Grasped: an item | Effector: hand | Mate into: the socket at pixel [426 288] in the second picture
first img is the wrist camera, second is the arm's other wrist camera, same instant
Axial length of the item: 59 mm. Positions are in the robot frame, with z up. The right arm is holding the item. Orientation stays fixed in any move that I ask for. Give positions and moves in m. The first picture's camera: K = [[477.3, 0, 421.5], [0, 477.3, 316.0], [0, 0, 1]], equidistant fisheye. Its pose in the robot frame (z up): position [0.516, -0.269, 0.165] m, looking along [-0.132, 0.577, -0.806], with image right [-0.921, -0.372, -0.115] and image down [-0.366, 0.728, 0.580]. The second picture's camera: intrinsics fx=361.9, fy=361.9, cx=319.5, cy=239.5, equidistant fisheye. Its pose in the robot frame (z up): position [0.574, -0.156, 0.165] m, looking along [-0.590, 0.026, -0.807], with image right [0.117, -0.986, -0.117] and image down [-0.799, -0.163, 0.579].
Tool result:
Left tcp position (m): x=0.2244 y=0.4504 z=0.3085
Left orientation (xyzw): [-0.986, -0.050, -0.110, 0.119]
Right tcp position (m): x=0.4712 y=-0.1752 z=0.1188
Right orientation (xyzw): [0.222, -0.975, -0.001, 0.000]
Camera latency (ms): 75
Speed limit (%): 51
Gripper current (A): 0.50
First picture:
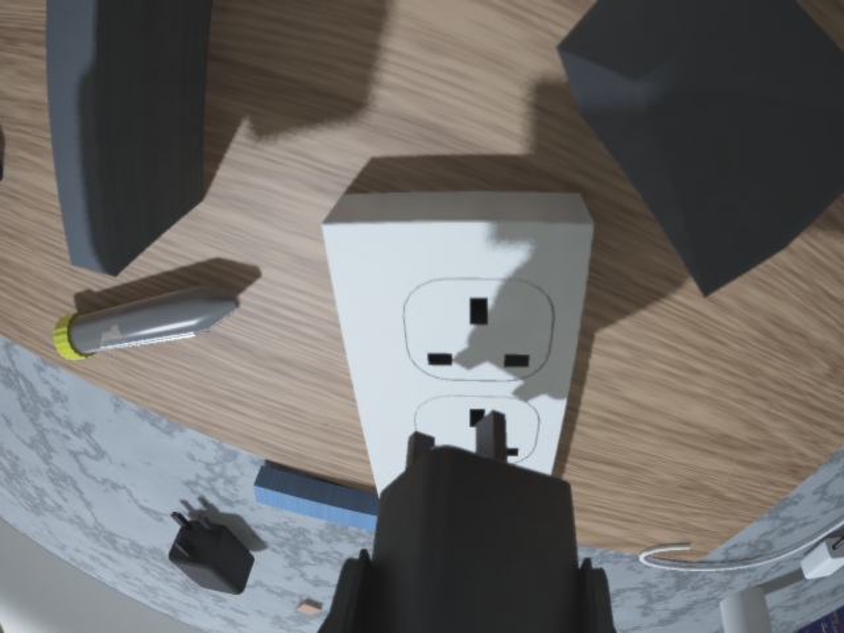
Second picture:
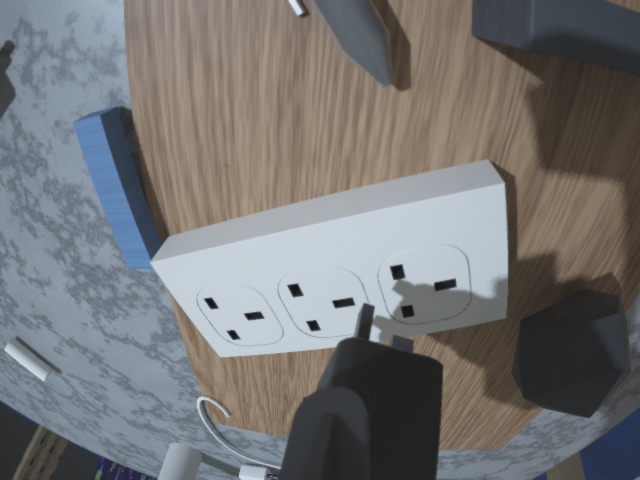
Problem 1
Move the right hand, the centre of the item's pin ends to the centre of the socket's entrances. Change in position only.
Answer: x=0.0075 y=-0.0163 z=-0.0195
